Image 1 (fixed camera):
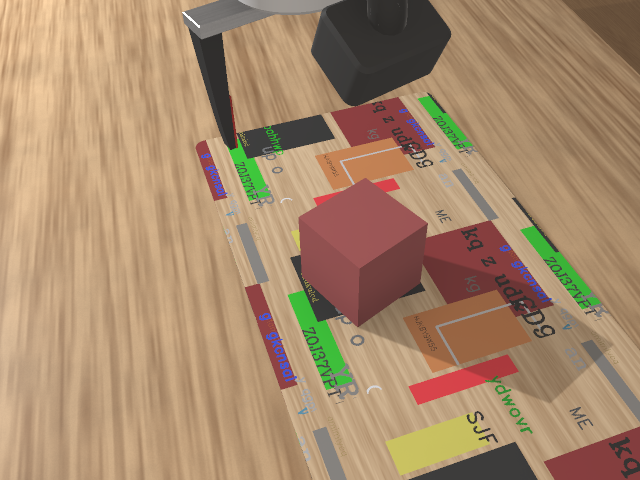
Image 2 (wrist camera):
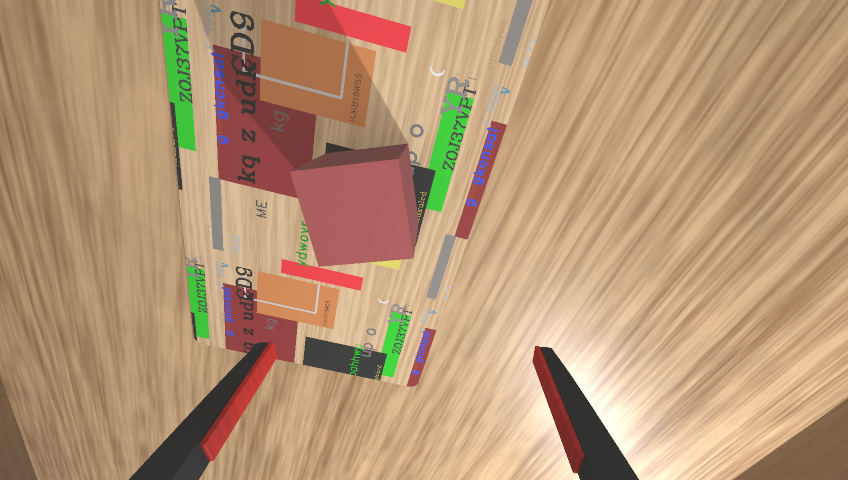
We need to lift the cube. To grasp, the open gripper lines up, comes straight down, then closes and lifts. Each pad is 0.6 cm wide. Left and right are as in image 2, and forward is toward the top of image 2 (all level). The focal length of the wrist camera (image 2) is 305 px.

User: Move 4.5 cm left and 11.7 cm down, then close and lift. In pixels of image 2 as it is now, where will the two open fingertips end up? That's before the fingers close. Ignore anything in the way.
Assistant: [293, 213] and [411, 213]

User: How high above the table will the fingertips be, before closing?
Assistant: 2.5 cm

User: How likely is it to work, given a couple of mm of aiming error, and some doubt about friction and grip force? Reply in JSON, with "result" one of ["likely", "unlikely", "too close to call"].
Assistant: {"result": "too close to call"}

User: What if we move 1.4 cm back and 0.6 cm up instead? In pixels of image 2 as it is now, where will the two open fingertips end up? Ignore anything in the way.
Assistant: [275, 398] and [532, 404]

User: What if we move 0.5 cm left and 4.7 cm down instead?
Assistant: [315, 270] and [491, 271]
